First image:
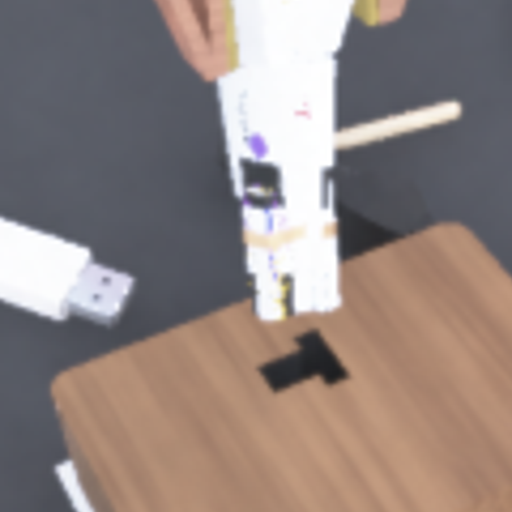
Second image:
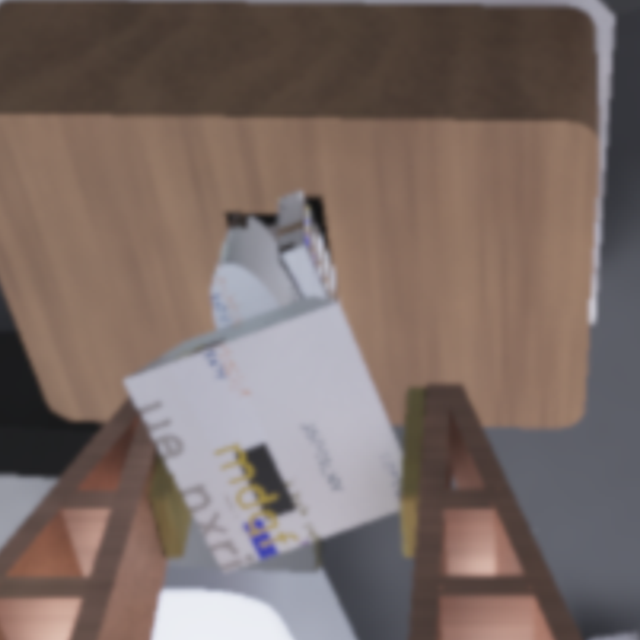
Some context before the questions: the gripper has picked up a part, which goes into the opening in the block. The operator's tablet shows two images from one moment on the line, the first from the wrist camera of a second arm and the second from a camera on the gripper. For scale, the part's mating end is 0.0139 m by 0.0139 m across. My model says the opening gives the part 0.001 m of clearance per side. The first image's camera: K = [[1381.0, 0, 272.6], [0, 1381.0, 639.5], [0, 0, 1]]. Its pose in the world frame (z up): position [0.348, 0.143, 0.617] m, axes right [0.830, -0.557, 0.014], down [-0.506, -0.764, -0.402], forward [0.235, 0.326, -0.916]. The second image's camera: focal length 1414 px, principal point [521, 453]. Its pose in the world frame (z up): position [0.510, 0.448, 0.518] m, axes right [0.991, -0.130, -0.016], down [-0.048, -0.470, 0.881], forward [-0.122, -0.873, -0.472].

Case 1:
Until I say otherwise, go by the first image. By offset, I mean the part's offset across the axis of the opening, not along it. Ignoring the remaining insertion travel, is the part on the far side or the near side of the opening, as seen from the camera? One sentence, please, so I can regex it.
It is on the far side.
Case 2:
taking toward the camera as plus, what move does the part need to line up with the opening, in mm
+6.3 mm
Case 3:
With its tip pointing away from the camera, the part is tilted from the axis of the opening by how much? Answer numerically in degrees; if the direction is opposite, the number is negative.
-25
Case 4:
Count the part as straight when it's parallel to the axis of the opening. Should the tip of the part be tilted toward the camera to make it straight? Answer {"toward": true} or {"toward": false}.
{"toward": false}
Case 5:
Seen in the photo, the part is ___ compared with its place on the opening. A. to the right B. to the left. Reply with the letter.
B
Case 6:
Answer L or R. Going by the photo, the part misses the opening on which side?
L
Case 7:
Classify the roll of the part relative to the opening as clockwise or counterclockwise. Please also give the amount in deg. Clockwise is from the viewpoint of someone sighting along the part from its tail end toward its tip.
Counterclockwise, 16°
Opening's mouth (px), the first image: [299, 366]
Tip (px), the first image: [289, 309]
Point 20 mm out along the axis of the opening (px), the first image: [294, 292]
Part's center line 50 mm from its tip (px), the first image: [270, 41]
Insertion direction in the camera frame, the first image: [0.07, 0.54, 0.84]
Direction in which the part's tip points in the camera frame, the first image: [0.08, 0.85, 0.53]
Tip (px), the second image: [275, 246]
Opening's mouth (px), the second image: [278, 233]
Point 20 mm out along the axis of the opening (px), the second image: [262, 324]
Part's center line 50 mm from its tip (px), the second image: [277, 389]
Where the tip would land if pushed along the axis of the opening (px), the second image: [282, 203]
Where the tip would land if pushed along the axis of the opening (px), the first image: [292, 344]
